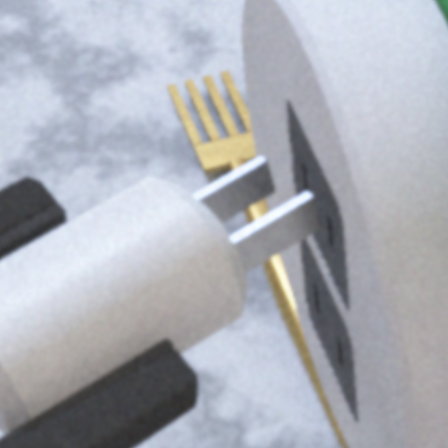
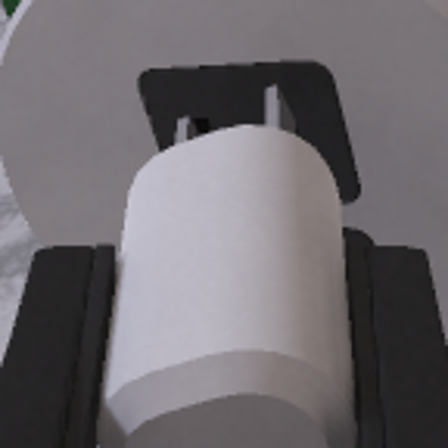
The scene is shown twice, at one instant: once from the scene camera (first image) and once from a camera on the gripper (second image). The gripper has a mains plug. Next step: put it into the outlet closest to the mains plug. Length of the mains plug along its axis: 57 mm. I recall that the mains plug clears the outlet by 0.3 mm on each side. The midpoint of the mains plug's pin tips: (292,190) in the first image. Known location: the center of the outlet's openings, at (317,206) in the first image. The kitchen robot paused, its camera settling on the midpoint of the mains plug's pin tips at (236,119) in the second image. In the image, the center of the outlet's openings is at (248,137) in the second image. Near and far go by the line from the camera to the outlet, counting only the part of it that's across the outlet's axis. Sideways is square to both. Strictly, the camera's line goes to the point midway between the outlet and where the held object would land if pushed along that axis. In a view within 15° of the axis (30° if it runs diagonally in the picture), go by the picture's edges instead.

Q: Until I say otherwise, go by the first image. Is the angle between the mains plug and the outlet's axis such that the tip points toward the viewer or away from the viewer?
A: away
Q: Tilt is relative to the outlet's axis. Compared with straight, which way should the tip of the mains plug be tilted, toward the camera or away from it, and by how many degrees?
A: Toward the camera, 11°
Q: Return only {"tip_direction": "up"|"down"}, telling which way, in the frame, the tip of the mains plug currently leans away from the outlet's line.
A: {"tip_direction": "up"}
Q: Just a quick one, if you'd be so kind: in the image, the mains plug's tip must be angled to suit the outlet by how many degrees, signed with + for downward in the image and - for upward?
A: +15°
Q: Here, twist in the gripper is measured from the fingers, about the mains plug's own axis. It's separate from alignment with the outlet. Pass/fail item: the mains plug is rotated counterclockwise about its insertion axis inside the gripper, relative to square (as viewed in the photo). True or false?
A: True
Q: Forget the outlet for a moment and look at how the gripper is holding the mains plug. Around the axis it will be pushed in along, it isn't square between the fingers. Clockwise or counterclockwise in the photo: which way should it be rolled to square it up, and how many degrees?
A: clockwise, 23 degrees
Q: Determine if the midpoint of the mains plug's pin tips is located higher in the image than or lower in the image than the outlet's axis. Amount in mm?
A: 3.2 mm higher
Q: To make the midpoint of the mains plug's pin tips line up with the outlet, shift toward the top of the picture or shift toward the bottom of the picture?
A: down
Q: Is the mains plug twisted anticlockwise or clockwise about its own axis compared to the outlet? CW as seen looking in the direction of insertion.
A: anticlockwise
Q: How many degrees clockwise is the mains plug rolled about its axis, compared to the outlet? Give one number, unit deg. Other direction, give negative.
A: -8
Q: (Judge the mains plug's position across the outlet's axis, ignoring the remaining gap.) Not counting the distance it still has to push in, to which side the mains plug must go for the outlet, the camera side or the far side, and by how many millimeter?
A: To the far side, 4.8 mm.
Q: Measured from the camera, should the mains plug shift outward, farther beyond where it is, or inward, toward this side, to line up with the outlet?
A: Outward
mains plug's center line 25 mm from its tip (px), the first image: (157,270)
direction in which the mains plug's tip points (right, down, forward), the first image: [0.77, -0.55, 0.33]
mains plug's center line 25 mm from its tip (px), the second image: (232,241)
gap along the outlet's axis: 4.0 mm
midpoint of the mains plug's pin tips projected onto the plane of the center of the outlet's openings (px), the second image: (246,102)
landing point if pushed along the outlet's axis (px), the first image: (317,184)
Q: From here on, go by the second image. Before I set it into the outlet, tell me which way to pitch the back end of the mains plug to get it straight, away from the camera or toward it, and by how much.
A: Away from the camera by 9°
